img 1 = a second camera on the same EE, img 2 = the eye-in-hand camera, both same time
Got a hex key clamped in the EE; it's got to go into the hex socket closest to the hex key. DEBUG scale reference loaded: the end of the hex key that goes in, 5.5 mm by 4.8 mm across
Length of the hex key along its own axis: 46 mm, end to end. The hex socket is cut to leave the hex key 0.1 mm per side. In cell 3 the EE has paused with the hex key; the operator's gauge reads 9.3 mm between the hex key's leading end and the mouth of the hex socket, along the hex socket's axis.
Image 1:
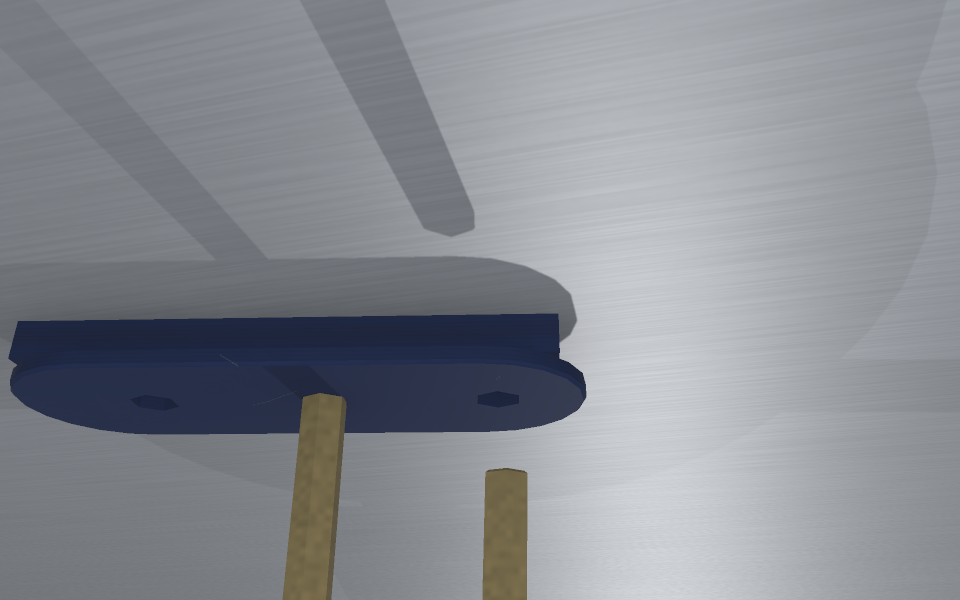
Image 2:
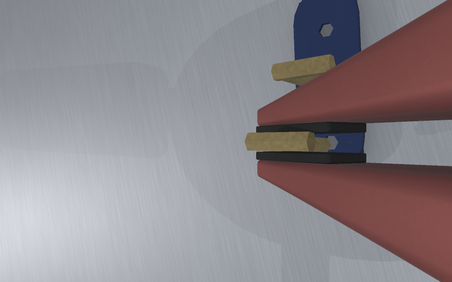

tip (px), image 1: (506, 472)
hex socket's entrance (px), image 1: (498, 399)
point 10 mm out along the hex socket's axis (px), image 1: (498, 481)
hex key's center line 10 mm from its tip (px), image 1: (504, 562)
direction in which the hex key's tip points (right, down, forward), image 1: [0.03, -0.91, 0.41]
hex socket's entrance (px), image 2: (330, 142)
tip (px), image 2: (324, 145)
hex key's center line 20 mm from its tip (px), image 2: (298, 143)
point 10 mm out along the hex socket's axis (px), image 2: (320, 142)
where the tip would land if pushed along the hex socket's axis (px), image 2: (333, 145)
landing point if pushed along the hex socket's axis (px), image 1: (505, 396)
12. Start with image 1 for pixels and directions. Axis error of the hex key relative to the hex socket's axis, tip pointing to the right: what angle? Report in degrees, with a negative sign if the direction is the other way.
+1
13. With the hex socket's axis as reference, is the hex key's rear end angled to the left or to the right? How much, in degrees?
left, 1°
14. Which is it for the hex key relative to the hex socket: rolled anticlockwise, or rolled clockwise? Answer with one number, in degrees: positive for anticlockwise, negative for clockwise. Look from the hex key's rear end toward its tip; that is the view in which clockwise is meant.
-3
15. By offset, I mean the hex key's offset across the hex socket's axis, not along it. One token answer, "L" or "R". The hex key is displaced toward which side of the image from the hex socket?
R
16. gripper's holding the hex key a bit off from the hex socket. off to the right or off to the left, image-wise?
to the right
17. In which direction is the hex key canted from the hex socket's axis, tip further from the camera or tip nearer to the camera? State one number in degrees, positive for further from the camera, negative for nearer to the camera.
-2
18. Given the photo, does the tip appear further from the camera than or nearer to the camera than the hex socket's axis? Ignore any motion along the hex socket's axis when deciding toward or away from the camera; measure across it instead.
nearer
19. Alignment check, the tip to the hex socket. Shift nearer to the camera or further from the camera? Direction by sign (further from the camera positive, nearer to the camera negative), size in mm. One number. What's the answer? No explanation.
+1
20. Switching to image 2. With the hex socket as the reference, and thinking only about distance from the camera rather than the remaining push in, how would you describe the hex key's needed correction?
Further from the camera
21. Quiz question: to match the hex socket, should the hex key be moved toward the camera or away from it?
Away from it
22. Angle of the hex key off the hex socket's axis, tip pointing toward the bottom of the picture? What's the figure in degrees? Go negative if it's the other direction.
+1
